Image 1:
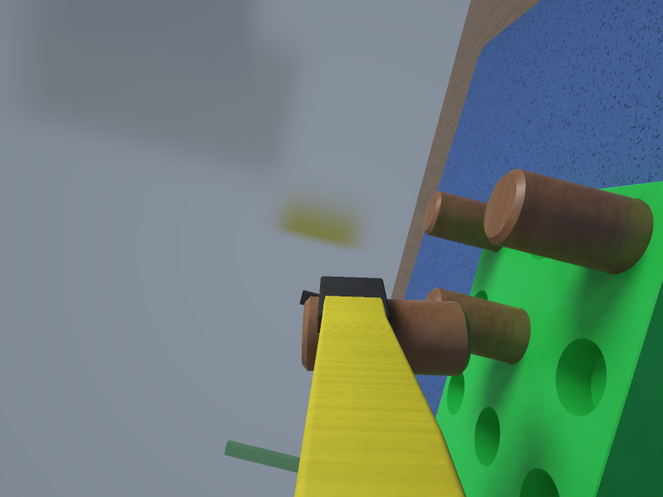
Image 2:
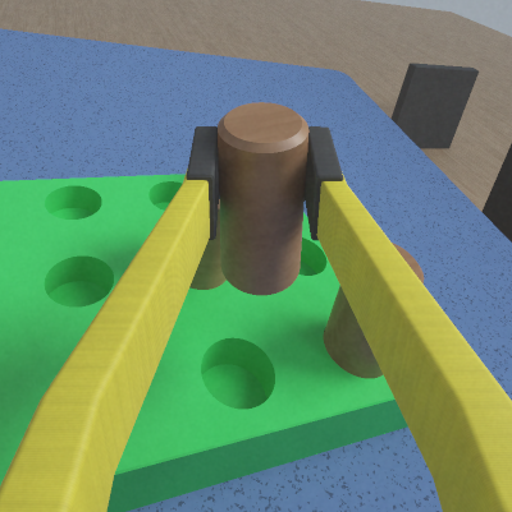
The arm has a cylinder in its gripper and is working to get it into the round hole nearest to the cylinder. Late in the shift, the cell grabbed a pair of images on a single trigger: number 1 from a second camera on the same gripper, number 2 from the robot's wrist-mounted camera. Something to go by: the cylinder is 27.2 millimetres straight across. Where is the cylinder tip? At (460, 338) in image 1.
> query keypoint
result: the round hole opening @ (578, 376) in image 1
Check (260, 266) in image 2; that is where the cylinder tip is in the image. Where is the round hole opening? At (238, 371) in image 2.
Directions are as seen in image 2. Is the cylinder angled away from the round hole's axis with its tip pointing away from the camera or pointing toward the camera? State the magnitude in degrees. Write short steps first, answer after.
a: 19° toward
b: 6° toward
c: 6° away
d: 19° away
If it were straight, the cylinder would be seen about 49° from end-on
It's seen about 43° from end-on
Its back end leans 49 - 43 = 6° toward the camera, so its tip points away from the camera
Answer: c
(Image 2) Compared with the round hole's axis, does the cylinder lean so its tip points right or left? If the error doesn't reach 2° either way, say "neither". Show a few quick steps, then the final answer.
Tip at (260, 266)
50 mm back along its center line: (262, 145)
If it were straight, that would be at (293, 141)
The difference has a component of 27.8 px left
At about 3.27 px/mm, that's 27.8 / 3.27 = 8.5 mm
Its back end leans asin(8.5 / 50) = 10° that way, so its tip points right
Answer: Right
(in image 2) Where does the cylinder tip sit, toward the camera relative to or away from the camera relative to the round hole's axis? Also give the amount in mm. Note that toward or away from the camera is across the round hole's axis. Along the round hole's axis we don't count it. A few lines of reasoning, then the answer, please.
Image 2: tip at (260, 266), round hole at (238, 371)
Image 1: tip at (460, 338), round hole at (578, 376)
Let g be the gap along the axis, d the offset away from image 2's camera, and s the offset to the right in image 2
s ≈ -1.9 mm
In image 2 it looks 31.6 mm out along the axis: 0.63 g + 0.77 d + 0.01 s = 31.6
In image 1 it looks -3.0 mm across the axis (down is positive): -0.72 d - 0.69 s = -3.0
Solving: g = 42.9 mm, d = 6.0 mm
Answer: Away, 6.0 mm
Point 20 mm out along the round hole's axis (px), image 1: (525, 362)
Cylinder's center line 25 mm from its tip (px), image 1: (393, 335)
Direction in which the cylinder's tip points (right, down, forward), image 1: [1.00, 0.04, 0.00]
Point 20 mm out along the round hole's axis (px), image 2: (249, 330)
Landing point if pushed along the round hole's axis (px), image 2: (237, 355)
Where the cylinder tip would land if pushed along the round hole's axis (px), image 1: (570, 365)
